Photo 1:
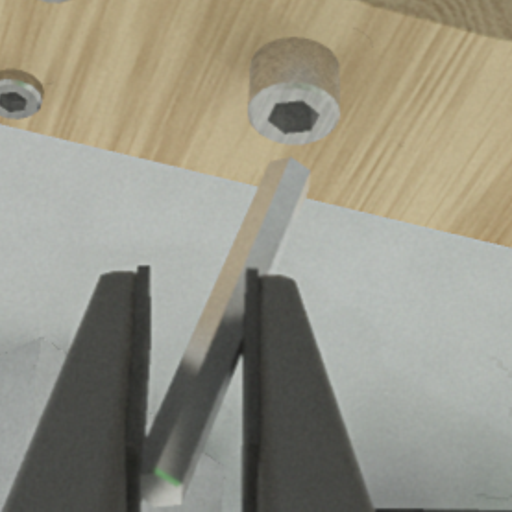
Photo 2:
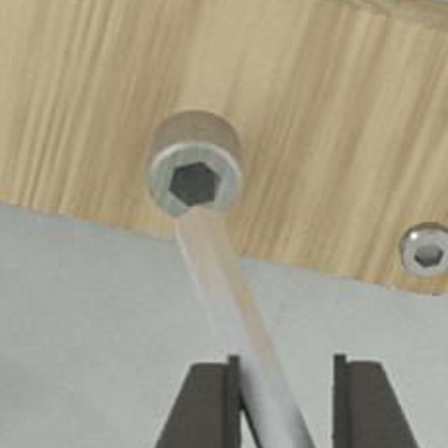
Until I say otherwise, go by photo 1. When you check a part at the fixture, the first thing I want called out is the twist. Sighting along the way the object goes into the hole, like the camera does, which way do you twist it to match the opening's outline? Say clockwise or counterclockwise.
clockwise
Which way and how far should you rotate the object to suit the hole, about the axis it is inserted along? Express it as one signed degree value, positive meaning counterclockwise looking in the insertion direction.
-17°
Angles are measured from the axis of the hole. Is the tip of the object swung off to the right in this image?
Yes.
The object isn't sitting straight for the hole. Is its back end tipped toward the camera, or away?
Toward
